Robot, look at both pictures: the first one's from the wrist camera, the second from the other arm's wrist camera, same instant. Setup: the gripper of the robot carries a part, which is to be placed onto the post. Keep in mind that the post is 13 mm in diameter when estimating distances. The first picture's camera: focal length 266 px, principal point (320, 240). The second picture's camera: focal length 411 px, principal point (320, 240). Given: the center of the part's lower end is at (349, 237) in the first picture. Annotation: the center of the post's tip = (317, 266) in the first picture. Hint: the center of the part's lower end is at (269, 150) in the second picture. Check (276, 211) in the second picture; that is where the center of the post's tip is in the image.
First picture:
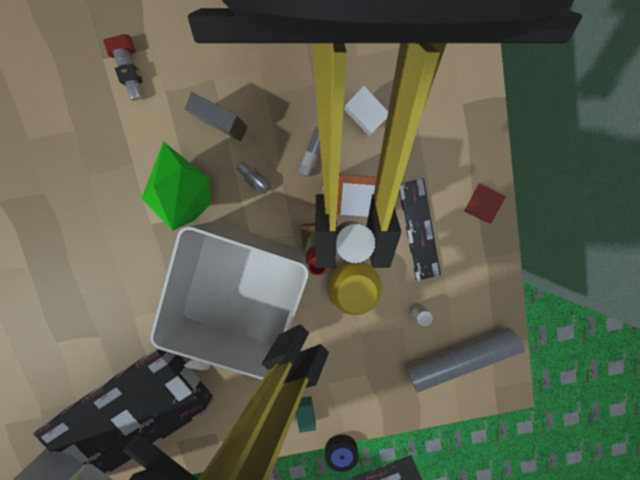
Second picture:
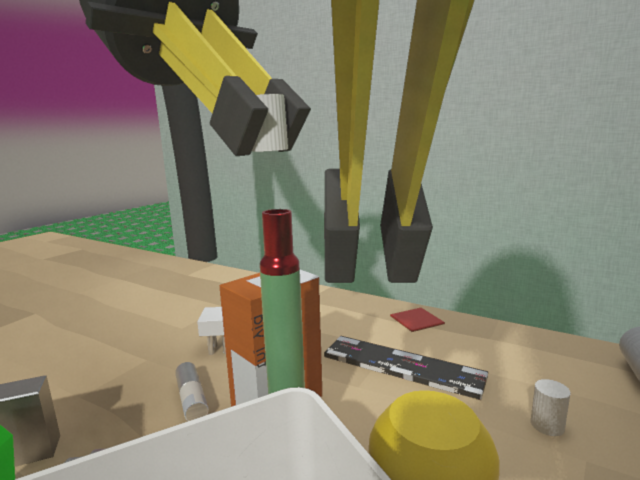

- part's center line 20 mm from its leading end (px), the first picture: (354, 242)
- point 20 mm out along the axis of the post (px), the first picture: (317, 274)
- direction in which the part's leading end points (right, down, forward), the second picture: [0.06, 0.96, 0.26]
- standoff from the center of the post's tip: 2.49 cm
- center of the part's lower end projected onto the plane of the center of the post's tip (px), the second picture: (272, 200)
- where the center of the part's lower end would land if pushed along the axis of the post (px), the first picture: (344, 231)
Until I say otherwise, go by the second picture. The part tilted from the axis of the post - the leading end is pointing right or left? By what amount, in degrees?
right, 2°
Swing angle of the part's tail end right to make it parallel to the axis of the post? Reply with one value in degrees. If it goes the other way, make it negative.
2
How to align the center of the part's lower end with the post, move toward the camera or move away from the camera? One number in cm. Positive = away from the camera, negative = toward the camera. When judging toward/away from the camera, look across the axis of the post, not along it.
-2.83
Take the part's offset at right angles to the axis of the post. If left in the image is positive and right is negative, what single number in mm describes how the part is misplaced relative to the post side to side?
+1.6 mm
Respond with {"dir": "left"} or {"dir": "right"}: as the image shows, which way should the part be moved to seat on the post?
{"dir": "right"}
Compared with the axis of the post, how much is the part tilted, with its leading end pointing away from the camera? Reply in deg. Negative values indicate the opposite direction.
0
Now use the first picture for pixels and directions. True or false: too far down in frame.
False
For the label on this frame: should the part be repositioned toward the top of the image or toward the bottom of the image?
Bottom
